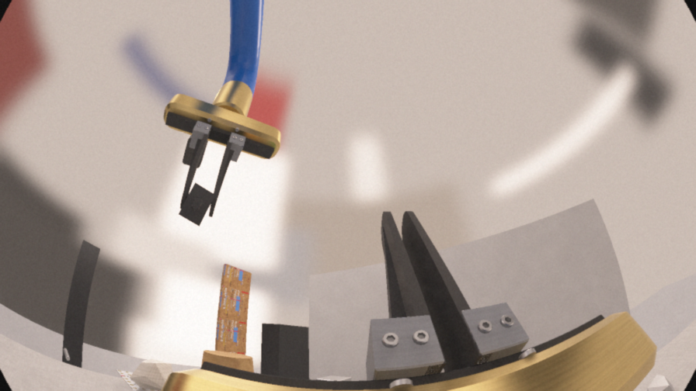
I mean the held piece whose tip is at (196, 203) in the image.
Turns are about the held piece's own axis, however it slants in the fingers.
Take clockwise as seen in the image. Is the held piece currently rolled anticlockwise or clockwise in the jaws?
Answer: clockwise
